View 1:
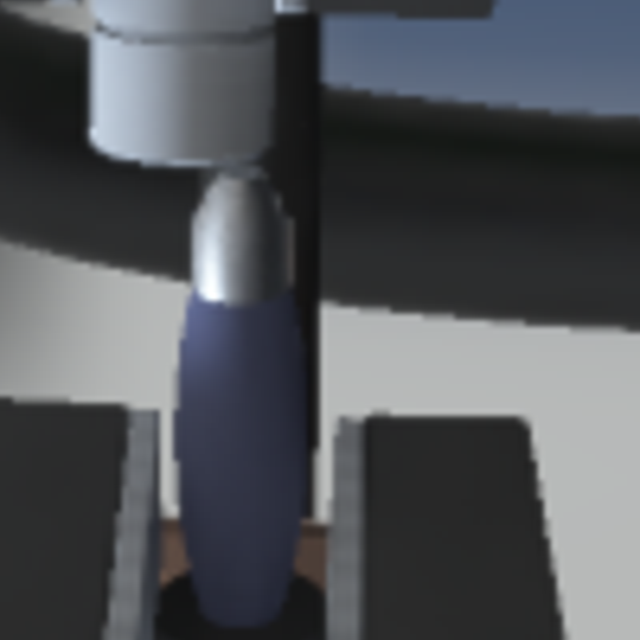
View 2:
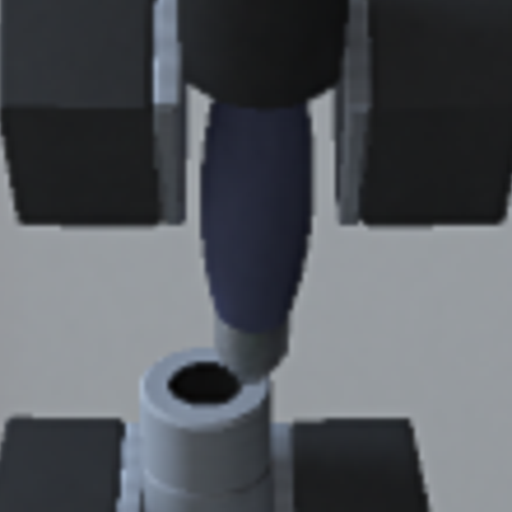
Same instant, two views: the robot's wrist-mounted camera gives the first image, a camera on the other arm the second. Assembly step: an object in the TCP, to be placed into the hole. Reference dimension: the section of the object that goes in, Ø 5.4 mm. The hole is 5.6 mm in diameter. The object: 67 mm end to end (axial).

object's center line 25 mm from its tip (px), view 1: [241, 559]
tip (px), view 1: [241, 171]
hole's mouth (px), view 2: [205, 383]

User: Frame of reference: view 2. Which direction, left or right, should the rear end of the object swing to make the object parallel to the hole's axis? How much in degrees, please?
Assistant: left, 1°
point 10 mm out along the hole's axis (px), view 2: [204, 272]

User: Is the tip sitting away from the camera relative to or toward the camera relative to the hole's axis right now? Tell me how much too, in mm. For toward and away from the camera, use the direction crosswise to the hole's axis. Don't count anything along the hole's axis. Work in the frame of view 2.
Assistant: toward, 1 mm
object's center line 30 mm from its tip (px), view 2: [262, 37]
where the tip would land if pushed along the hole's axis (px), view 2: [250, 390]
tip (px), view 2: [250, 373]
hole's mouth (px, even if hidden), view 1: [181, 145]
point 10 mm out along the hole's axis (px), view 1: [176, 319]
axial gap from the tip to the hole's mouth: 2 mm
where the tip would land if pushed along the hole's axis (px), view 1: [242, 145]

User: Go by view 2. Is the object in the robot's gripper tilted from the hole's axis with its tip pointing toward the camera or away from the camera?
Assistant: away

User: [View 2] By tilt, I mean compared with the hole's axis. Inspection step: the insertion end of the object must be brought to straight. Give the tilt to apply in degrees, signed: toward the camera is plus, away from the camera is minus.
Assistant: 8°
